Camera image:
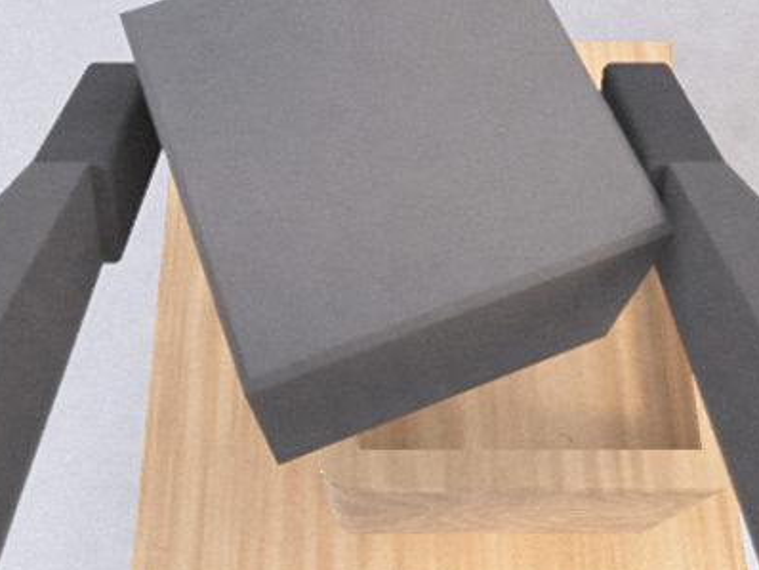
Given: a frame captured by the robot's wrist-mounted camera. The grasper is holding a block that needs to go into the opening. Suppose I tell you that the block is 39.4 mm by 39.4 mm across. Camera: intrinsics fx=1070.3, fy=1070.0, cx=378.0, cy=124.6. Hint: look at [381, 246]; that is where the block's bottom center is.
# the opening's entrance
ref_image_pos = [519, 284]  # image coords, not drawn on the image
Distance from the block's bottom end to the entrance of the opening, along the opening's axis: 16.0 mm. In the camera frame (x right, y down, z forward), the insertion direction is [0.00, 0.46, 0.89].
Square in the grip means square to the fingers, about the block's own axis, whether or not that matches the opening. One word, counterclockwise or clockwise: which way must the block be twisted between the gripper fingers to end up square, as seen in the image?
clockwise
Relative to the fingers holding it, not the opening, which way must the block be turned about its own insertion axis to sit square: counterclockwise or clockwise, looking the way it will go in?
Clockwise
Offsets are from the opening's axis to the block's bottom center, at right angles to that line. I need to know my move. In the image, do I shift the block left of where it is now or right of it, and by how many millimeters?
Right of it, 17.8 mm
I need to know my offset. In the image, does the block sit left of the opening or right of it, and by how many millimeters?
Left of it, 17.8 mm
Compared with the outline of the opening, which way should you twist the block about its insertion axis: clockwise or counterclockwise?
Twist it clockwise.
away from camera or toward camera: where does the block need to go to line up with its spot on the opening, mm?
away from camera, 4.4 mm
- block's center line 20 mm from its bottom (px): [382, 177]
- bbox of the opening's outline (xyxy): [357, 141, 702, 449]
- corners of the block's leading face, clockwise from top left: [186, 165], [464, 70], [593, 334], [284, 456]
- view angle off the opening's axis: 20°
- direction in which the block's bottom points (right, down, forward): [0.00, 0.46, 0.89]
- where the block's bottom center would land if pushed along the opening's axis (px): [381, 289]
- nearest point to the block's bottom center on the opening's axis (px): [535, 241]
